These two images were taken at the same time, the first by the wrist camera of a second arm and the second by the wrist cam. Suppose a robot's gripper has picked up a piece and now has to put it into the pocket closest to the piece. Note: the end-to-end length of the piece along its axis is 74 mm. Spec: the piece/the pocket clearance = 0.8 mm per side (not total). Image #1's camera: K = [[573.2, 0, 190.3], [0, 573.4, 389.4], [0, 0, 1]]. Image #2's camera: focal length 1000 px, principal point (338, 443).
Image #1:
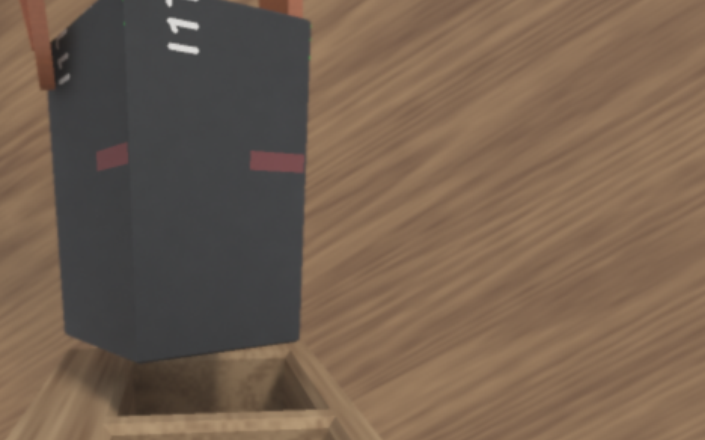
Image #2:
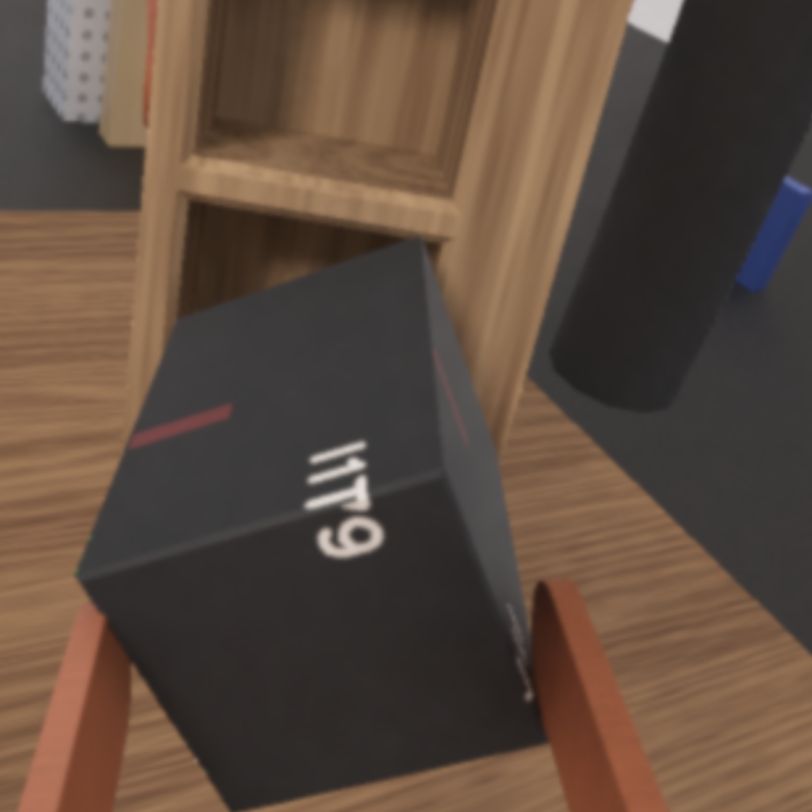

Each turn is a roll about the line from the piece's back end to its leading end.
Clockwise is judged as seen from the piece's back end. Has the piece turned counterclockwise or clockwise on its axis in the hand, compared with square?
counterclockwise
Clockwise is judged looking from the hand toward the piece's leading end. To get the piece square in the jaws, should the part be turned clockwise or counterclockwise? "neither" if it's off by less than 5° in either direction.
clockwise
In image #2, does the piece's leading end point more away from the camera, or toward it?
away
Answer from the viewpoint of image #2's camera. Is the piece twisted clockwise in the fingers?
no
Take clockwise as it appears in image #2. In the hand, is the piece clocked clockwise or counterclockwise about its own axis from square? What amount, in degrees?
19° counterclockwise
